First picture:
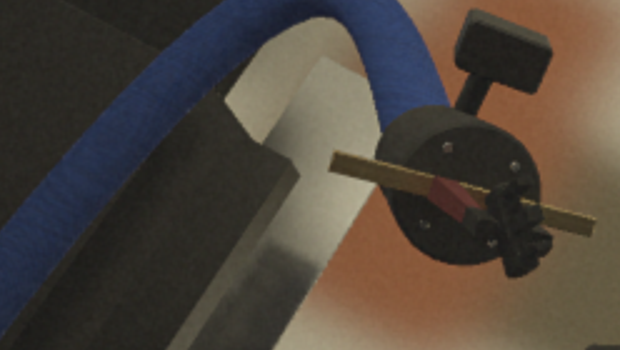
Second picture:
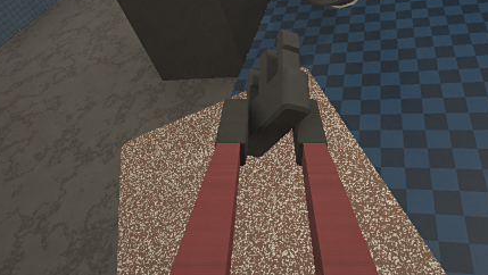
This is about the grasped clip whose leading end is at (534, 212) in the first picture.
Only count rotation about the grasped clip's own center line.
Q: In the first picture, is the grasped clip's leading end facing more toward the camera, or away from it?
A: Toward
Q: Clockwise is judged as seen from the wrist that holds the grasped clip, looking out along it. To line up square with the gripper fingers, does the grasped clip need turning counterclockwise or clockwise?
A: Counterclockwise
